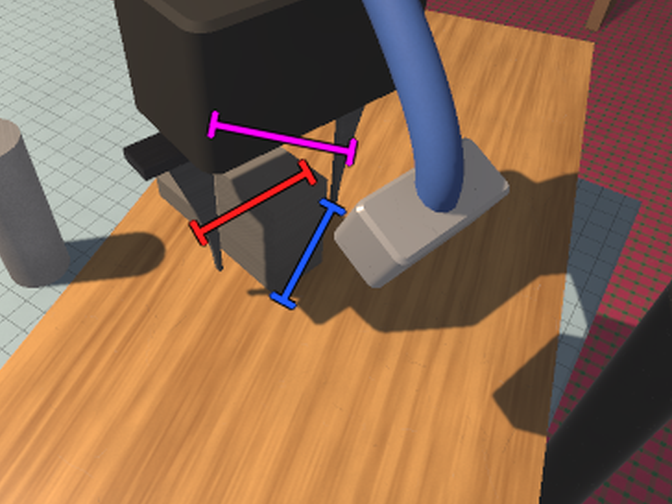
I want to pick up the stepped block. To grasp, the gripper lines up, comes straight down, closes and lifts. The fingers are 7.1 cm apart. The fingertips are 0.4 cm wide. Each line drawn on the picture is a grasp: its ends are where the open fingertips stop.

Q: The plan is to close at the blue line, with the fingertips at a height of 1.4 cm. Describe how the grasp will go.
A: It slips out as the fingers close.
